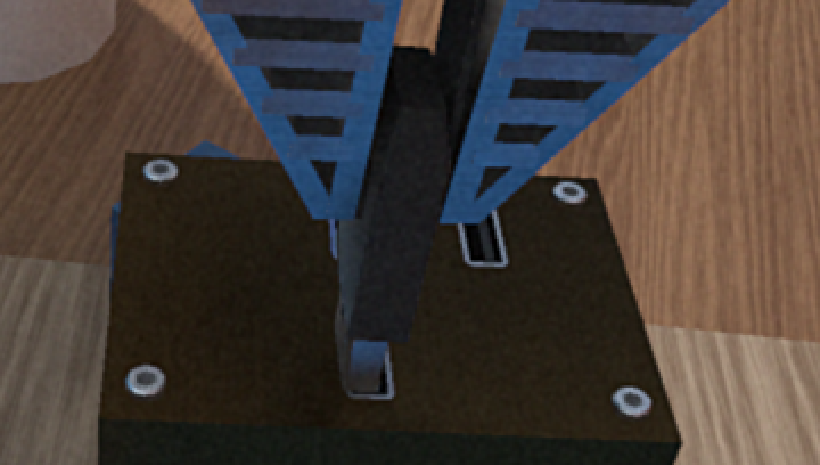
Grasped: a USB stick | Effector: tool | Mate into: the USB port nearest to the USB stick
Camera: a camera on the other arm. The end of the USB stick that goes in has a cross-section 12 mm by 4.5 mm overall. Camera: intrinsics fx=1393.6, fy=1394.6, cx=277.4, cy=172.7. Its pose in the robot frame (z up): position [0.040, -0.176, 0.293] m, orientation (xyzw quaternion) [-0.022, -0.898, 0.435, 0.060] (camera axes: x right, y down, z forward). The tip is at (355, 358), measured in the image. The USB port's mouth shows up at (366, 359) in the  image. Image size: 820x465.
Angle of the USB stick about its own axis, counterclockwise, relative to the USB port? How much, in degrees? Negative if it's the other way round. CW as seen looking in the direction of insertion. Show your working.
Across its tip, its midline runs from (337, 357) to (372, 358)
Matched to the USB port, that would run from (337, 357) to (372, 359)
So it's rolled about 2° counterclockwise
Answer: 2

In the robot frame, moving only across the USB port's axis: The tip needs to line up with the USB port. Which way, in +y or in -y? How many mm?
0.0 mm

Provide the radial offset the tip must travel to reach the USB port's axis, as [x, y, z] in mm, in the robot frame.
[-1.5, 0.0, 0.0]

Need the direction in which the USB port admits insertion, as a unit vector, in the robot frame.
[0.00, 0.00, -1.00]

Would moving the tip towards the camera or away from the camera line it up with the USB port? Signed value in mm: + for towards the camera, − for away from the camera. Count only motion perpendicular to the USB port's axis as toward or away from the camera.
-0.4

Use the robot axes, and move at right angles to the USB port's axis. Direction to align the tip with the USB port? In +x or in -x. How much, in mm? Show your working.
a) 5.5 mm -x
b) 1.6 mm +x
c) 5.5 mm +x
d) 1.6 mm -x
Move right ≈ 1.5 mm, along [-0.97, 0.26, 0.00]
Move away from the camera ≈ 0.4 mm, along [-0.26, -0.97, 0.00]
x: 1.5 × -0.97 + 0.4 × -0.26 = -1.6 mm
Answer: d

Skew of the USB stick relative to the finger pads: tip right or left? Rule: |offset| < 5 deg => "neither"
neither

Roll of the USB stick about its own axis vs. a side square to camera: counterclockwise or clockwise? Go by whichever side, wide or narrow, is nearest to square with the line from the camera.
counterclockwise

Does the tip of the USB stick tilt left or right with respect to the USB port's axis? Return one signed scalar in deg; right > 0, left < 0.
-2

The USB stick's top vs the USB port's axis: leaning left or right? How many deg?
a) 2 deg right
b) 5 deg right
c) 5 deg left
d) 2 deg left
a
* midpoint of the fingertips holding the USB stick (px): (389, 184)
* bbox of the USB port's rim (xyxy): [344, 324, 389, 395]
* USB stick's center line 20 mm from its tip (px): (380, 242)
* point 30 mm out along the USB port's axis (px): (399, 178)
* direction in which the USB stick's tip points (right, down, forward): [-0.12, 0.78, 0.62]
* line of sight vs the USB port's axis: 45 deg
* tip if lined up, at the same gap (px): (366, 358)
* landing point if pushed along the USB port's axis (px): (354, 359)
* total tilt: 2 deg
